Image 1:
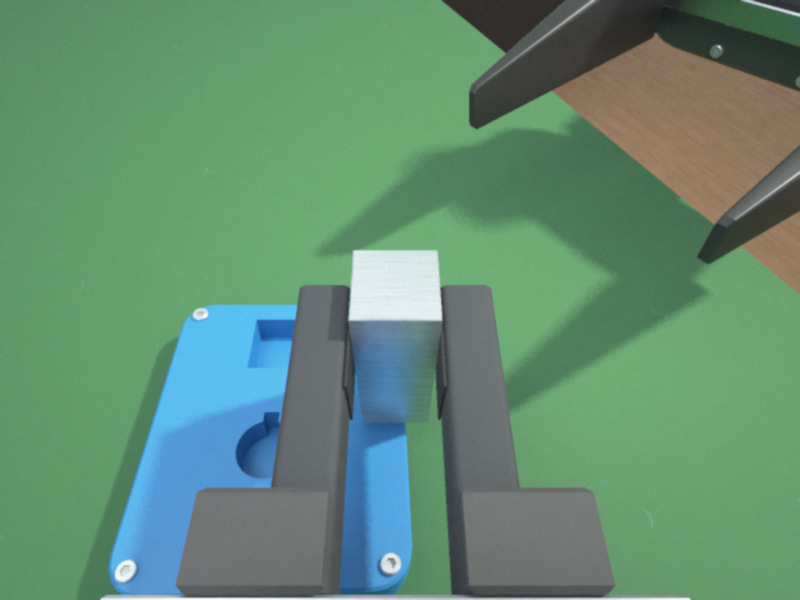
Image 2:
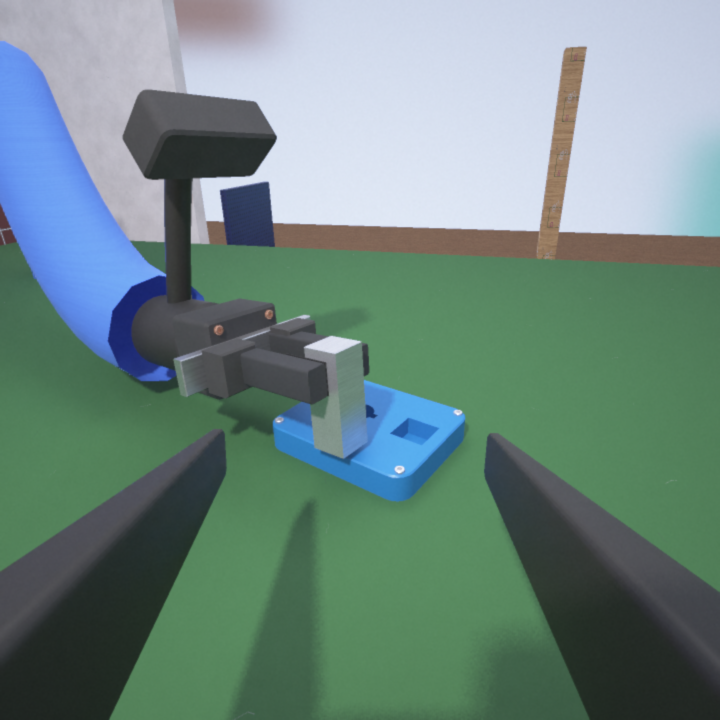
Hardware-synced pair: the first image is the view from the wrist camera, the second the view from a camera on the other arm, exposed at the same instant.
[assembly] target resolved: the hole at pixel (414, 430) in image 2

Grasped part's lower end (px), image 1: (395, 392)
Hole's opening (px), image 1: (281, 342)
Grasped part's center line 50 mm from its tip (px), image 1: (395, 292)
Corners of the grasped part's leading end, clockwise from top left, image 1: (365, 365), (425, 365), (427, 422), (362, 422)
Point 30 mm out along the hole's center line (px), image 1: (267, 280)
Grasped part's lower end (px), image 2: (341, 445)
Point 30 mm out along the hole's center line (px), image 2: (416, 380)
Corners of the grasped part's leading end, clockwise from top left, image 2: (314, 448), (339, 432), (367, 442), (343, 459)
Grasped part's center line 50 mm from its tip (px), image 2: (333, 350)
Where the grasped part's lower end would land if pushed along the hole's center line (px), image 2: (341, 450)
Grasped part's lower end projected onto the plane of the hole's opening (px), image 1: (394, 398)
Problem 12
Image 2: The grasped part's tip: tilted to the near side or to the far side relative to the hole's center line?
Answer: Near side
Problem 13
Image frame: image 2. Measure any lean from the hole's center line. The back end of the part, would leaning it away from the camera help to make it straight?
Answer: No
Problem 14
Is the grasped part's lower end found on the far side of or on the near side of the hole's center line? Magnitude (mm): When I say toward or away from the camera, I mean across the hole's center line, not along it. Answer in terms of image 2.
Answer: Near side, 18.5 mm
